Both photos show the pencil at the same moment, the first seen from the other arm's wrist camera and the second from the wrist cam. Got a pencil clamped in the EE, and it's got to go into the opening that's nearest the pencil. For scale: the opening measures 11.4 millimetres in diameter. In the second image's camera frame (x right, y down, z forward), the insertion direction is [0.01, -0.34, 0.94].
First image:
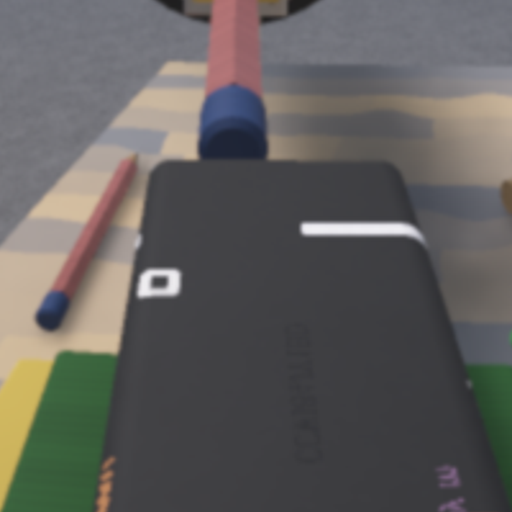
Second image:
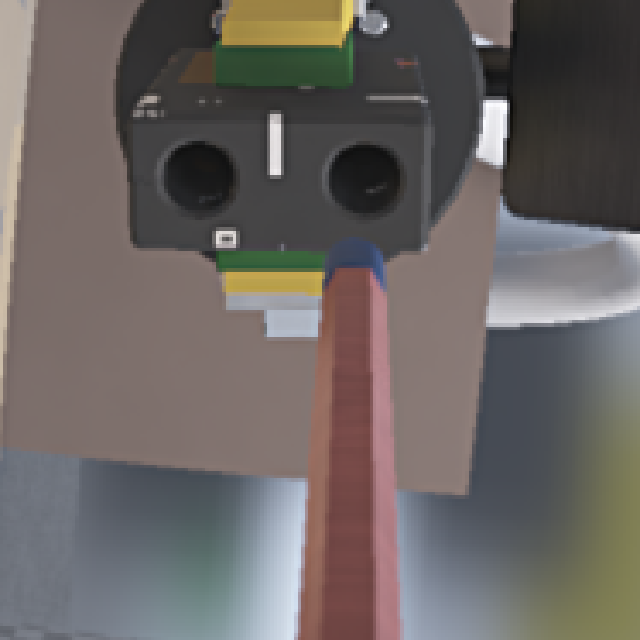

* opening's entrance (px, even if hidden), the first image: [284, 257]
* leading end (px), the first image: [232, 153]
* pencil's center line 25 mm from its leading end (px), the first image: [233, 77]
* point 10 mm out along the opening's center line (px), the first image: [280, 207]
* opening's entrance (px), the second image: [364, 180]
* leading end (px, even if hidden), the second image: [353, 264]
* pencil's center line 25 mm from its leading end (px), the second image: [353, 332]
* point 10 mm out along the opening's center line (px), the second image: [364, 198]
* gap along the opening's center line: 26 mm
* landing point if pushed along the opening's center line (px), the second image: [354, 210]
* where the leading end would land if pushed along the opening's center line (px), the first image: [231, 270]
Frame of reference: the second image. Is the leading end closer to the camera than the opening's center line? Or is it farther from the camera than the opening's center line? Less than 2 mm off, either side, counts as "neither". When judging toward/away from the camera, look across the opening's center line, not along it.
farther
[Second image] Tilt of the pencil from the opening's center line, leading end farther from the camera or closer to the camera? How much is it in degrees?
0°
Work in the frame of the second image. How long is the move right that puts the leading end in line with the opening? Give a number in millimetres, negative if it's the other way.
1
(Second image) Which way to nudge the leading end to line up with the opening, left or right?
right
